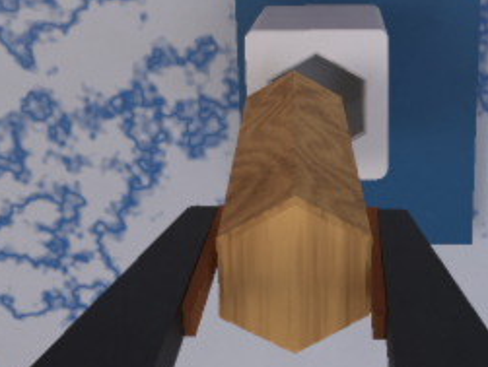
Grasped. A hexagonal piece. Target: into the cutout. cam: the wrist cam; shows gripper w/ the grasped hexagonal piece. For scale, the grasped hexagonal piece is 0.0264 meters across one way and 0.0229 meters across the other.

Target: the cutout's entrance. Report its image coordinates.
(317, 106)

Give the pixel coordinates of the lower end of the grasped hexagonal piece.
(293, 121)

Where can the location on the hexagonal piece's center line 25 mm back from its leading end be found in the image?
(294, 158)

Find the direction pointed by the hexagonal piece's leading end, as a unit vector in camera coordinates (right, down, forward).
[-0.05, -0.26, 0.96]

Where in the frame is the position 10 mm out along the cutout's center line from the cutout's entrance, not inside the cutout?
(316, 118)

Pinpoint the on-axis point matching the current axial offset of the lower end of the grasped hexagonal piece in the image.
(316, 112)

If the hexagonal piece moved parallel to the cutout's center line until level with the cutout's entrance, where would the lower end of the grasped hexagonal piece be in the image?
(295, 115)

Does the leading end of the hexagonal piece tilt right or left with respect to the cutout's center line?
Left

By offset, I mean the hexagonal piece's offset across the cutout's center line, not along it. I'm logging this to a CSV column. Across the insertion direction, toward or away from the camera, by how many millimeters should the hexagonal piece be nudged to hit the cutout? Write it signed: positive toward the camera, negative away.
3.3

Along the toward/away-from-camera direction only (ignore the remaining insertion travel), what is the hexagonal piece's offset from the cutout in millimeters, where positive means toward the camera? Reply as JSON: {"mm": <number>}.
{"mm": -3.3}

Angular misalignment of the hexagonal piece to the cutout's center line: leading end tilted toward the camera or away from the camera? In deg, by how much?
1° toward

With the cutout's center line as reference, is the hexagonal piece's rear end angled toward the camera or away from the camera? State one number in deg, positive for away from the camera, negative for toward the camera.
1
